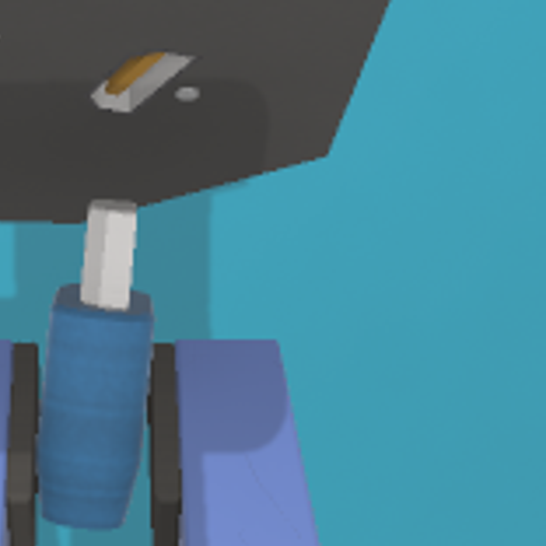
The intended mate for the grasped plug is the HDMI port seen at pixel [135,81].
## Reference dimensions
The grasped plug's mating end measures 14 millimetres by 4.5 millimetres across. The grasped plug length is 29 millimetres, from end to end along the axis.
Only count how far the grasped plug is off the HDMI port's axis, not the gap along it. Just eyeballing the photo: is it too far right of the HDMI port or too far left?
It's too far left.

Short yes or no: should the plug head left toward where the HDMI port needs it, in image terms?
No

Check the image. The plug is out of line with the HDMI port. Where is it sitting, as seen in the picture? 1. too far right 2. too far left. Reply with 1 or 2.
2

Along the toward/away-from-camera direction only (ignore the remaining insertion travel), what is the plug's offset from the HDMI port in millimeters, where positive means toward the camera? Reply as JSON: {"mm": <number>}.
{"mm": -11.8}

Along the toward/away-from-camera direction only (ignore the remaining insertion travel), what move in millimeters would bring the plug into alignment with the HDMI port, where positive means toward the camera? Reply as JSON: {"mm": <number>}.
{"mm": 11.8}

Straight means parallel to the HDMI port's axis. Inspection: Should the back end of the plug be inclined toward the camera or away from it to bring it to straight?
The back end should be inclined 22° toward the camera.

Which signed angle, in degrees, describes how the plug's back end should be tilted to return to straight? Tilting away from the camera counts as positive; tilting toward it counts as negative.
-22°

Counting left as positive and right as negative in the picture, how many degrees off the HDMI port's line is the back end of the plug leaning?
4°
